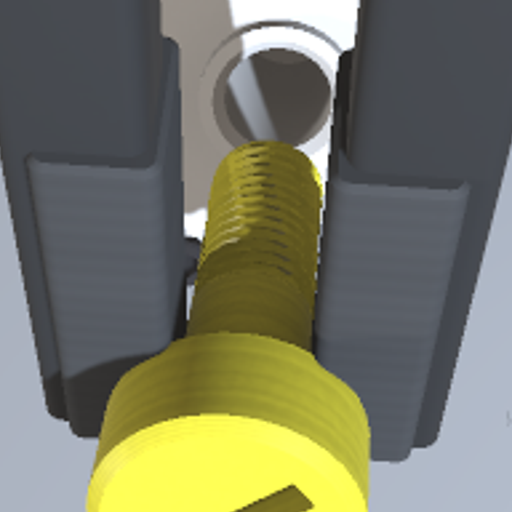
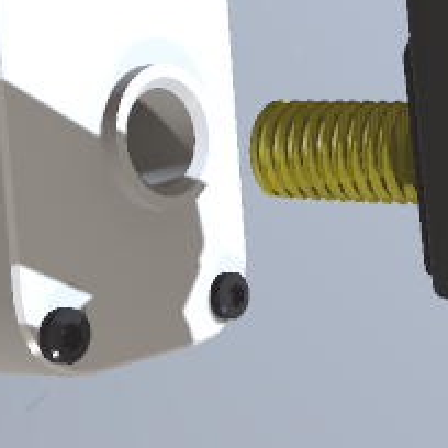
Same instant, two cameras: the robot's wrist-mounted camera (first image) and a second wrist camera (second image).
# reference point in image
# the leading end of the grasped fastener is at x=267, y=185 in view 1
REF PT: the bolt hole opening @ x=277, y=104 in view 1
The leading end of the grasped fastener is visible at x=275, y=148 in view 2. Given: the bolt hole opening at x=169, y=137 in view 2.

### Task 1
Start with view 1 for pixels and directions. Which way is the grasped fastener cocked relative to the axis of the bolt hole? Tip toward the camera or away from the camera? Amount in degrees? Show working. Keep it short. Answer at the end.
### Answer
If it were straight, the grasped fastener would be seen about 26° from end-on
It's seen about 32° from end-on
Its tail end leans 32 - 26 = 6° away from the camera, so its tip points toward the camera
=> toward, 6°

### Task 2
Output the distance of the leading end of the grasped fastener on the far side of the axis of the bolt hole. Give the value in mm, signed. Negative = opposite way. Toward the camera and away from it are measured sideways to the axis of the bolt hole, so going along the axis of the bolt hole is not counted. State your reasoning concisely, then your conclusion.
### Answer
View 1: tip at x=267, y=185, bolt hole at x=277, y=104
View 2: tip at x=275, y=148, bolt hole at x=169, y=137
Let g be the gap along the axis, d the offset away from view 1's camera, and s the offset to the right in view 1
s ≈ 0.0 mm
In view 1 it looks 8.6 mm out along the axis: 0.39 g + 0.92 d = 8.6
In view 2 it looks 12.1 mm out along the axis: 0.75 g + 0.5 d + 0.44 s = 12.1
Solving: g = 13.8 mm, d = 3.5 mm
=> 3.5
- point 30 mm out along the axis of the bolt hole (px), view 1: x=262, y=227
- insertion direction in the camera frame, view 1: [0.09, -0.56, 0.82]
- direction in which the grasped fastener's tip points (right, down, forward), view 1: [0.10, -0.65, 0.75]
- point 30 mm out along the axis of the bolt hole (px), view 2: x=375, y=123
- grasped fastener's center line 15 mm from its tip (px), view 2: x=387, y=152
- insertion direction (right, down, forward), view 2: [-0.89, 0.04, 0.46]
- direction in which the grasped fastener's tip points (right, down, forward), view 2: [-0.92, -0.03, 0.38]
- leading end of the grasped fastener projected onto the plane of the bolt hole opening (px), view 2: x=184, y=154
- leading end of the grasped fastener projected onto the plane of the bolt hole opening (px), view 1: x=274, y=131
